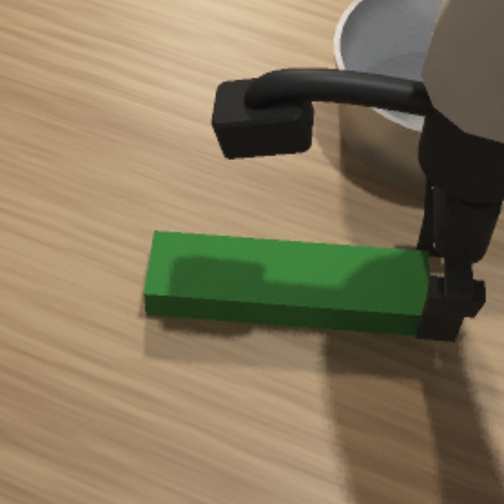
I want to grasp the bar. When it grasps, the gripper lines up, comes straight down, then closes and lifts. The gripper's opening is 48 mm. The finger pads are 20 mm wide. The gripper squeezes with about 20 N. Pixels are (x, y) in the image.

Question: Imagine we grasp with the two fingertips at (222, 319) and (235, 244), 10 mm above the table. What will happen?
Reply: It's held firmly, and lifts cleanly.
